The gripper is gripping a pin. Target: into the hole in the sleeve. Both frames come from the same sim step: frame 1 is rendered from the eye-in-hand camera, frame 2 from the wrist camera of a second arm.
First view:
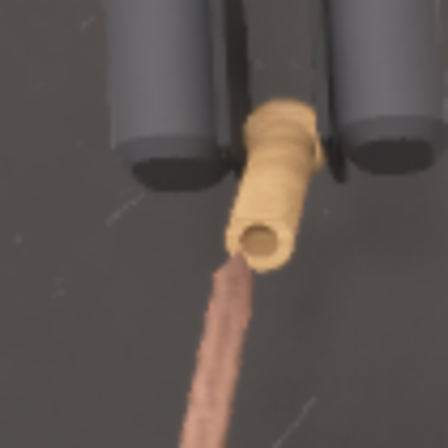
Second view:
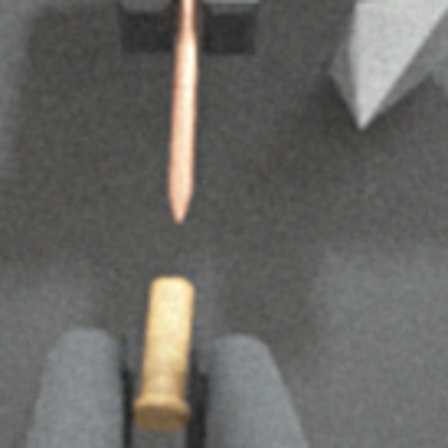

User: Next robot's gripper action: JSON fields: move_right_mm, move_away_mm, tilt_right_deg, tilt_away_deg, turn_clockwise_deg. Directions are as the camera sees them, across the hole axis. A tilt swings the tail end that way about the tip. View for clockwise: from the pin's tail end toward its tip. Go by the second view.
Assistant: {"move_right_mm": 0.1, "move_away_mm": 4.7, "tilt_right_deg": 2, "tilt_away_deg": -1, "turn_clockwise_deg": 0}
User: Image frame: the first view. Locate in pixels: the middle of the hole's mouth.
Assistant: (259, 241)
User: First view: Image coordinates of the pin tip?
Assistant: (240, 251)
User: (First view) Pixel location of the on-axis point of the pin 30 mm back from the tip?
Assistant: (205, 431)
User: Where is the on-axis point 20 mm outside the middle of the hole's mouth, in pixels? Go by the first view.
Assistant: (231, 345)
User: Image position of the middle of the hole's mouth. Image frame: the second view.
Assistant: (172, 288)
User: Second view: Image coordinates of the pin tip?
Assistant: (178, 221)
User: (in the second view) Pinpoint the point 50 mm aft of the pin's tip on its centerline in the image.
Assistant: (188, 8)
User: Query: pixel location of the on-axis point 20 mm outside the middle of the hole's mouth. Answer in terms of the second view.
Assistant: (182, 190)
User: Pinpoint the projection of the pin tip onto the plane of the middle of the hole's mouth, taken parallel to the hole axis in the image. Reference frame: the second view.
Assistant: (173, 275)
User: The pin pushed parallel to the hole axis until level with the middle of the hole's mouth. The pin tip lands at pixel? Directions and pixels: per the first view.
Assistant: (255, 200)
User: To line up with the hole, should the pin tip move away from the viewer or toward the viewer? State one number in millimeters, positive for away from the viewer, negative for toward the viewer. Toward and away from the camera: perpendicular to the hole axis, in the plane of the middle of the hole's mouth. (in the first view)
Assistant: 4.4
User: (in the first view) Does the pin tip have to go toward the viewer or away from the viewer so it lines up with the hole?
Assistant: away
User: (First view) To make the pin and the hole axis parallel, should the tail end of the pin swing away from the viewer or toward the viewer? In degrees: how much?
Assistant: 0 degrees
